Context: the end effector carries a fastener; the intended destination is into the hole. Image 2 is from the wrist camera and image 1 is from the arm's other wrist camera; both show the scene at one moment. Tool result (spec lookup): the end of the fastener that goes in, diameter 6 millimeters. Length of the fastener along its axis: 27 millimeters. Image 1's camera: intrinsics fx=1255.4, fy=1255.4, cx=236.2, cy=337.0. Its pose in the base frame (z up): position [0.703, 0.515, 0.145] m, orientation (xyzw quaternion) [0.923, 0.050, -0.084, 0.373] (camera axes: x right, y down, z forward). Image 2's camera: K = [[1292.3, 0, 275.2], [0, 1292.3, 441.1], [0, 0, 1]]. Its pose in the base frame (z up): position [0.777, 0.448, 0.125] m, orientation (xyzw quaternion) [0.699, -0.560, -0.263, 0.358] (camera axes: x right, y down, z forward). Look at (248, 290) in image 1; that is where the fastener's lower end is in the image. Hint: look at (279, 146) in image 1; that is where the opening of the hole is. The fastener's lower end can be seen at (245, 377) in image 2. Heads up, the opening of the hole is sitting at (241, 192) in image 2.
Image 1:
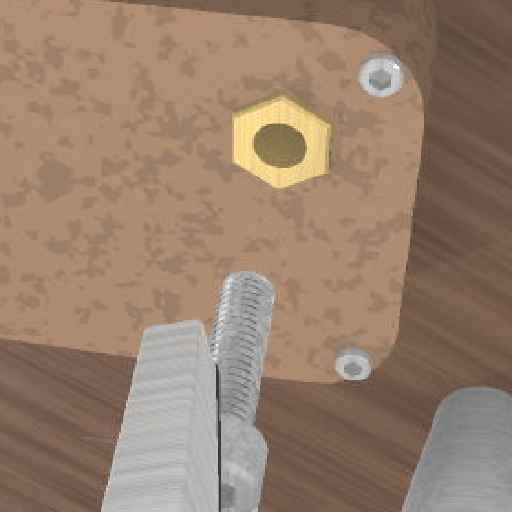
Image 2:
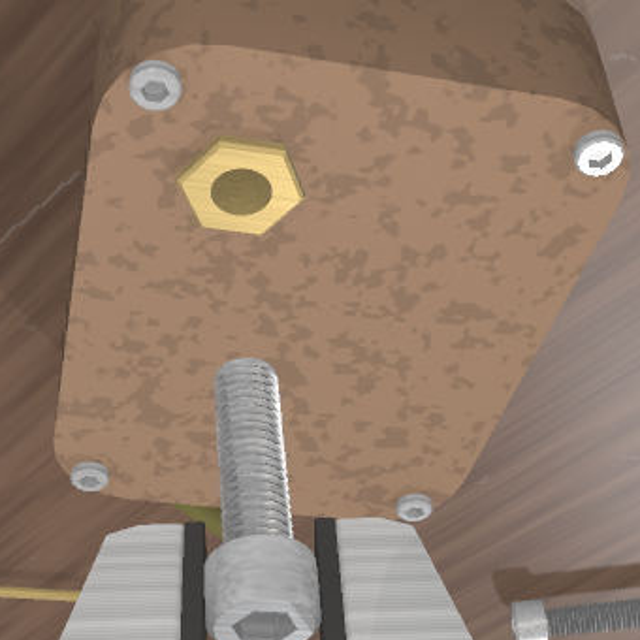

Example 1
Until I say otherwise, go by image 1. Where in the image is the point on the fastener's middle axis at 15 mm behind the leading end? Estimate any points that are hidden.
(228, 394)

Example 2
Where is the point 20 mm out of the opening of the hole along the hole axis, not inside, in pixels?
(249, 250)

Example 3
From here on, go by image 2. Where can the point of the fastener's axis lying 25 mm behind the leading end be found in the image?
(262, 604)

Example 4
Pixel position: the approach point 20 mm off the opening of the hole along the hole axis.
(244, 332)

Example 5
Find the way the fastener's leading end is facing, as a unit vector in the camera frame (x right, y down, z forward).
[-0.07, -0.76, 0.64]

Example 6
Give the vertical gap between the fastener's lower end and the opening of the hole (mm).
26.7 mm

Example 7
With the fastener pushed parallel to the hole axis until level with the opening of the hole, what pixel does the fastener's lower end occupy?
(240, 183)

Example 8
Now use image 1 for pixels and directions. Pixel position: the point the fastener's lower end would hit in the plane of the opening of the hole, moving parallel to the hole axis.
(289, 145)

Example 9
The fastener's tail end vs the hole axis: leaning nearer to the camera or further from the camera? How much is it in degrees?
Further, 1°

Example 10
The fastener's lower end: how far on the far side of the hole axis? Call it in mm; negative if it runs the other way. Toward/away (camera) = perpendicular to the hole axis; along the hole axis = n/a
-0.5

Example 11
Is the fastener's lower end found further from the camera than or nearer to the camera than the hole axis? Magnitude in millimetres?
Nearer, 0.5 mm

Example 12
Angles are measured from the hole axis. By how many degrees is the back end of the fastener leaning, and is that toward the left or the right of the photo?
4°, toward the right.

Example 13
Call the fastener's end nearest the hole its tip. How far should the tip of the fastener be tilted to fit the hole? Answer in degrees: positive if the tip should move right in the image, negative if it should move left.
+4°

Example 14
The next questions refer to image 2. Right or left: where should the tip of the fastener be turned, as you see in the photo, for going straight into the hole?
right

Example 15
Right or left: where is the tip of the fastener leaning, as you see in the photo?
left

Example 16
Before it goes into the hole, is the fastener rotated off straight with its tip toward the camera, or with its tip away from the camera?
It's rotated with its tip away from the camera.
